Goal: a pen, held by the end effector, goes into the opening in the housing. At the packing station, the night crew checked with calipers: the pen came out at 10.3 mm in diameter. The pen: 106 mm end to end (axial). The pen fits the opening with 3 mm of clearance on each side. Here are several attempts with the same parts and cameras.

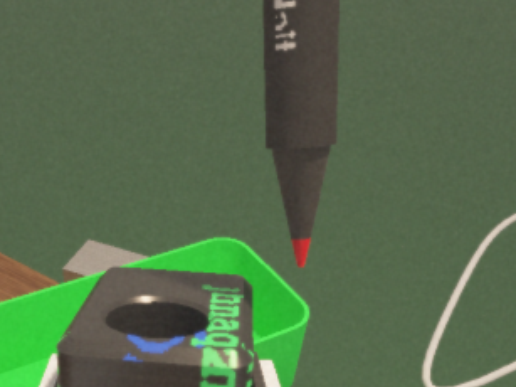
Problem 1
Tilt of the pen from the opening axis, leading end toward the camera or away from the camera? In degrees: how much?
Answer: 4° toward
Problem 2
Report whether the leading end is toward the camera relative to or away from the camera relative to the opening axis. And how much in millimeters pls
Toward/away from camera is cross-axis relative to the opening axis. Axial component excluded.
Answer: 7.2 mm away
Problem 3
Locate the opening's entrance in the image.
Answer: (157, 315)
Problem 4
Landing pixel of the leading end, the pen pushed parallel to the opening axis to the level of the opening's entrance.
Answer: (295, 309)

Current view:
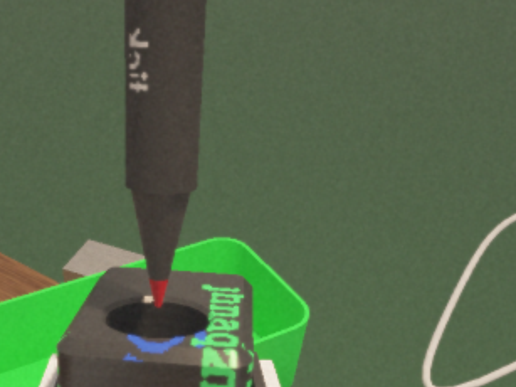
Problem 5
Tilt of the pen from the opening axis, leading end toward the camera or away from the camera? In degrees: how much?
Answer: 0°
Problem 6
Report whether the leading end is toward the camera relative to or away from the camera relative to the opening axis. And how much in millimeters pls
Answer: 0.0 mm
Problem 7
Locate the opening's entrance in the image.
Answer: (157, 315)
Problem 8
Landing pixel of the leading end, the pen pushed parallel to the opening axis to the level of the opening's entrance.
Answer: (157, 315)

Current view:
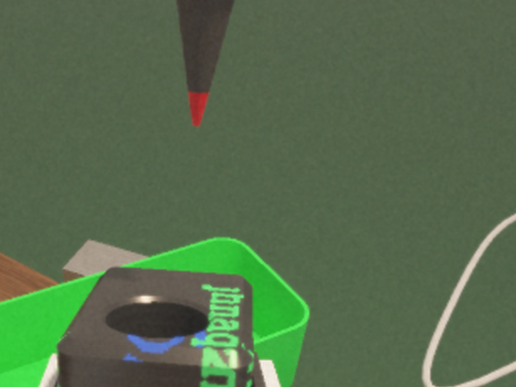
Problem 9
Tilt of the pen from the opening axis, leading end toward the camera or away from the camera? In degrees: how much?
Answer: 2° away
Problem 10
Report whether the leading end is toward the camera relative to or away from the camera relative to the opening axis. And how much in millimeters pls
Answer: 7.7 mm away
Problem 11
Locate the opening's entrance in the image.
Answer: (157, 315)
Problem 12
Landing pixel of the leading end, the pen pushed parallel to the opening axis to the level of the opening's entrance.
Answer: (187, 299)

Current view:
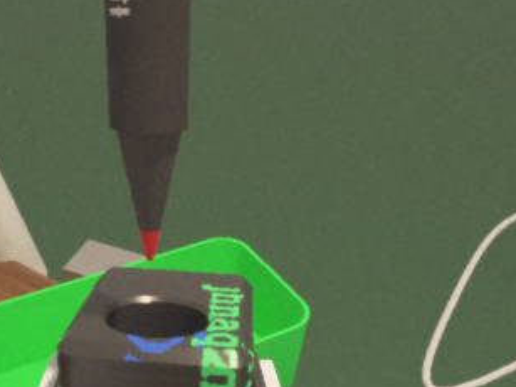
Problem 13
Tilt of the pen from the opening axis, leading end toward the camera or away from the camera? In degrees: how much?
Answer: 2° away
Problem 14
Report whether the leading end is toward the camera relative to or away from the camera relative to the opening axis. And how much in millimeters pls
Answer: 3.6 mm toward
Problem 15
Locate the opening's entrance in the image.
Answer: (157, 315)
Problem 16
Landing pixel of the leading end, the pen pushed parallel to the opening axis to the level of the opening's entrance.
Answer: (148, 324)

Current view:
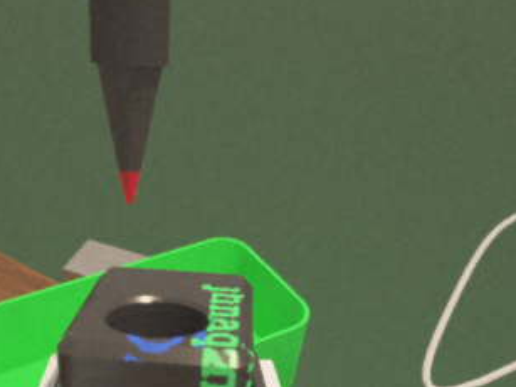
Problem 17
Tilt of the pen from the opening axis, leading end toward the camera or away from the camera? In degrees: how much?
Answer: 0°
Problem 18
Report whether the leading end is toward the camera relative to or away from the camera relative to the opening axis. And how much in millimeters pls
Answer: 0.6 mm away
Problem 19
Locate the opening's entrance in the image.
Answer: (157, 315)
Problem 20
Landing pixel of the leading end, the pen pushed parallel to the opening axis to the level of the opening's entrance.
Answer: (129, 313)

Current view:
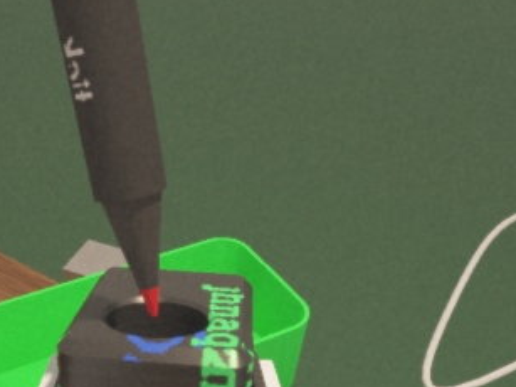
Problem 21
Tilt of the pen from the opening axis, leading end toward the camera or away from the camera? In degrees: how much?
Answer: 2° toward
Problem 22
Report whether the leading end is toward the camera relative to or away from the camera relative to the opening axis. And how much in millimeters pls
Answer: 4.3 mm toward
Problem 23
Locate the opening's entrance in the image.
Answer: (157, 315)
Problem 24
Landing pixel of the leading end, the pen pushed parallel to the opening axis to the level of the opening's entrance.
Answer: (153, 326)

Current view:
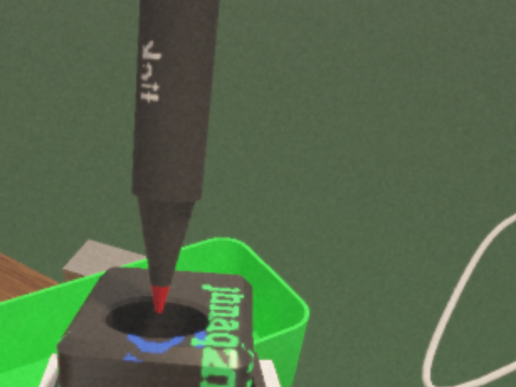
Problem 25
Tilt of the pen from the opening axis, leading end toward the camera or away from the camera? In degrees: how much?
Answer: 1° toward
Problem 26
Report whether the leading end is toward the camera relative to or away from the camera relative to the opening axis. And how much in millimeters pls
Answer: 1.2 mm away
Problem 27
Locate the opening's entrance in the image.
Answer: (157, 315)
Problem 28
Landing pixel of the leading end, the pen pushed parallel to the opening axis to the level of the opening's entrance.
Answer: (158, 312)

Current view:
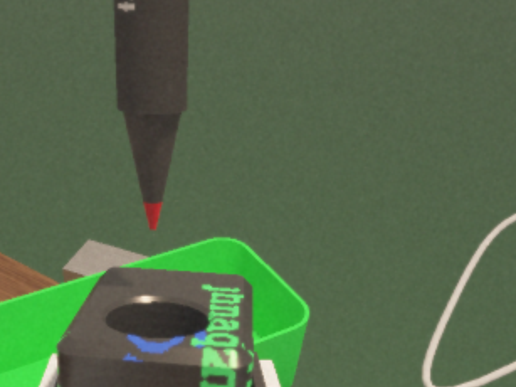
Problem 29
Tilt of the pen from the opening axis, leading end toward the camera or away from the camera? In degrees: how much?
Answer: 4° away
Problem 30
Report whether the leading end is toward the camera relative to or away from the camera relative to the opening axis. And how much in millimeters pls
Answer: 9.8 mm away
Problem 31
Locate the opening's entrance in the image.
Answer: (157, 315)
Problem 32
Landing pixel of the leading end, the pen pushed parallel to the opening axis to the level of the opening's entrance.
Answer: (151, 294)
